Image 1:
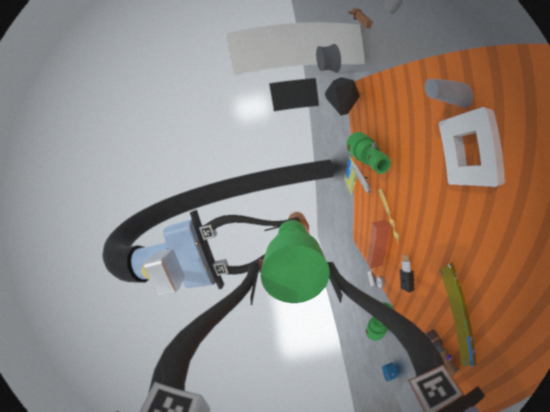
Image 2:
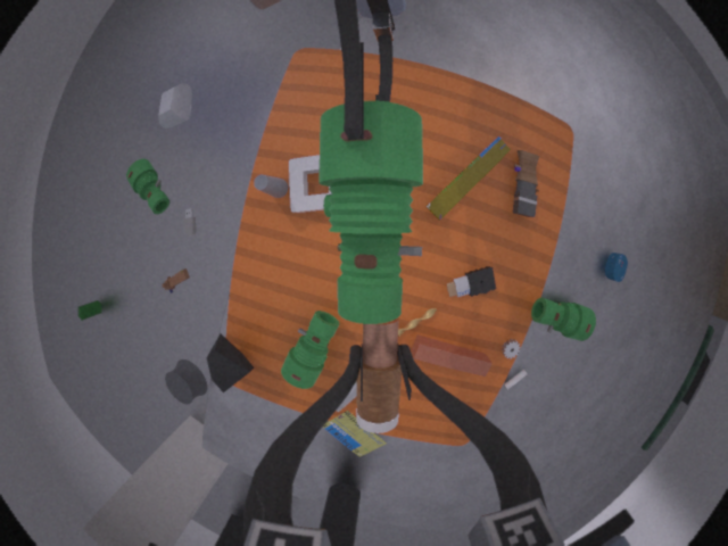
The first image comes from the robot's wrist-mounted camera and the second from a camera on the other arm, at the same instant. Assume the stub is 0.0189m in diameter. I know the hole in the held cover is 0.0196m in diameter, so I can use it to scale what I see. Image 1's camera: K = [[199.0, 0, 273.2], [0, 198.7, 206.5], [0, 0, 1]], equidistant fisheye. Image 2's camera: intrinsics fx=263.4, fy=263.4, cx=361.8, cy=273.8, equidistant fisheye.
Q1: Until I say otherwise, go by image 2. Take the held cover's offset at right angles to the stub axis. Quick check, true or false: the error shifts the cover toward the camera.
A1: True
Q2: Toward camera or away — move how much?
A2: 9.9 mm away from the camera.
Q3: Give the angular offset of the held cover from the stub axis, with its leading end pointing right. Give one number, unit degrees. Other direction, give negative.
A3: 0
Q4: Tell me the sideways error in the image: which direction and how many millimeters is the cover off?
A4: Left, 5.6 mm
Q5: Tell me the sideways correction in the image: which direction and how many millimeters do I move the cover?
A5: Right, 5.6 mm
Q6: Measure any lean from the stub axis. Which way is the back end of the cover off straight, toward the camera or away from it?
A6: Toward the camera, by 2°.
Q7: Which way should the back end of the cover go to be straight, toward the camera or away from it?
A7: Away from the camera, by 2°.
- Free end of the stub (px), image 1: [301, 234]
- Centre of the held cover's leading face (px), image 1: [292, 233]
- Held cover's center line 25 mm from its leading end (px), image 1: [292, 242]
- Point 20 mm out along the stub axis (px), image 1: [303, 240]
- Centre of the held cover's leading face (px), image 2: [369, 311]
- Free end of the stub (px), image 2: [380, 318]
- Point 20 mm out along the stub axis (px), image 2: [381, 280]
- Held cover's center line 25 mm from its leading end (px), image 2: [370, 259]
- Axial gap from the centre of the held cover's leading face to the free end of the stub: 6.9 mm
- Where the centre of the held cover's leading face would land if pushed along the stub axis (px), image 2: [369, 324]
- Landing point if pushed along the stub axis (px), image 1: [291, 231]
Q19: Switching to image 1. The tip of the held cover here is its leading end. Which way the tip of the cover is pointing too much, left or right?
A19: It points too much to the right.
